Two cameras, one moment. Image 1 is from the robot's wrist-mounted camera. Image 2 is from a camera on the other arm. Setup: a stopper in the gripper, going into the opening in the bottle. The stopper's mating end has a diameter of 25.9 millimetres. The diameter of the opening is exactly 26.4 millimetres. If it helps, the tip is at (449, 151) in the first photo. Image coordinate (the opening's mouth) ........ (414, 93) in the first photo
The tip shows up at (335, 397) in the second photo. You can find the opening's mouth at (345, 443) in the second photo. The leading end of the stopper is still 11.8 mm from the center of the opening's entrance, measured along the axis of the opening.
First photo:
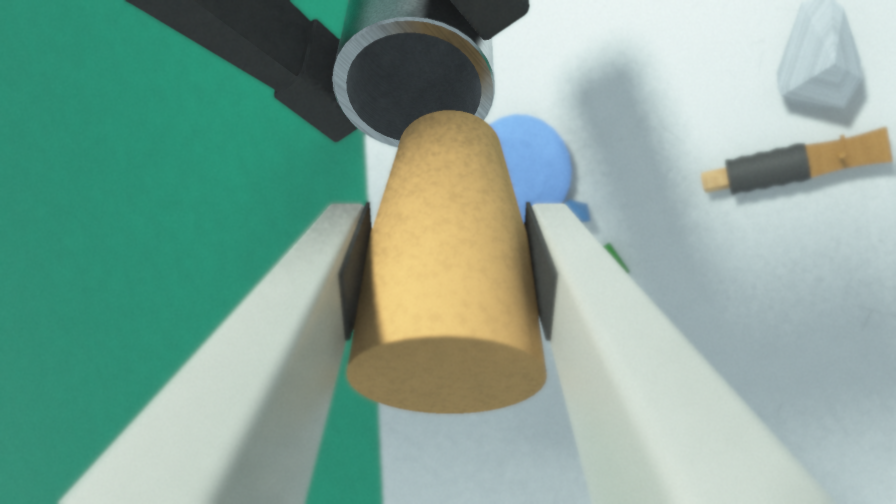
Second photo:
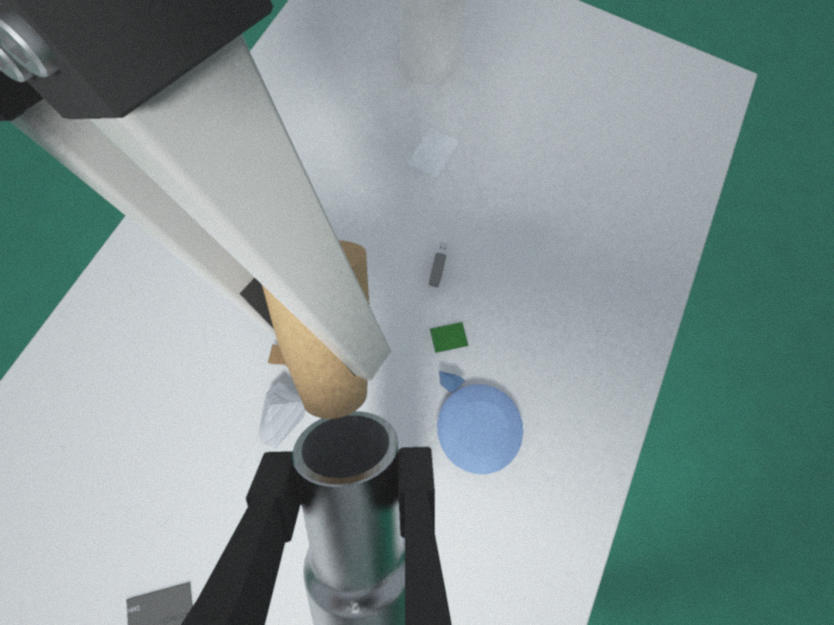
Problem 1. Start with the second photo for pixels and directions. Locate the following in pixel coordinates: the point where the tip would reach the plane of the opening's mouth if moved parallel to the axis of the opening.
(339, 427)
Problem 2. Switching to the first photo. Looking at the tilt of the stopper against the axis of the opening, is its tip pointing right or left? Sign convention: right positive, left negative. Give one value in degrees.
0.1
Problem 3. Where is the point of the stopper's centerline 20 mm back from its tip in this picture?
(448, 234)
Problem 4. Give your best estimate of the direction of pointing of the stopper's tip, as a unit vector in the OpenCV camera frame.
[0.01, -0.81, 0.59]
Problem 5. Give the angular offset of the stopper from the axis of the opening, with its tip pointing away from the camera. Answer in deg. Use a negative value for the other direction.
2.2
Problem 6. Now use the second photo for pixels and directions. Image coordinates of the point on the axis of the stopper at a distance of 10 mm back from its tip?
(331, 370)
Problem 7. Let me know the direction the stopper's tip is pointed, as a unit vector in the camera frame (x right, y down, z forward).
[0.04, 0.88, 0.47]
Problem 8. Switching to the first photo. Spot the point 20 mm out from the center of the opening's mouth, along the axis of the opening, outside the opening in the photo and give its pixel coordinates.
(408, 168)
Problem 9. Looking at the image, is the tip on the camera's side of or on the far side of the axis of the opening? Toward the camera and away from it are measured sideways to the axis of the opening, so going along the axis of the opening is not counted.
Far side
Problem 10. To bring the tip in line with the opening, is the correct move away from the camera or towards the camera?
Towards
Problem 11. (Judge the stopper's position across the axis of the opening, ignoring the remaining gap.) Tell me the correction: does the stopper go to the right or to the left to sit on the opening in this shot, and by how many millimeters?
To the left, 7.4 millimeters
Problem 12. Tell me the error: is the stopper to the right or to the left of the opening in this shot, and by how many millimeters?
To the right, 7.4 millimeters
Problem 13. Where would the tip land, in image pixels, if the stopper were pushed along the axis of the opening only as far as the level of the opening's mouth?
(450, 109)
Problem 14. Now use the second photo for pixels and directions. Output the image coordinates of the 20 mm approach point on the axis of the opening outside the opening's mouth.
(339, 389)
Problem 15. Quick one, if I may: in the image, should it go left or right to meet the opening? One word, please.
right
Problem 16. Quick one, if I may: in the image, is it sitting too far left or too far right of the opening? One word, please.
left
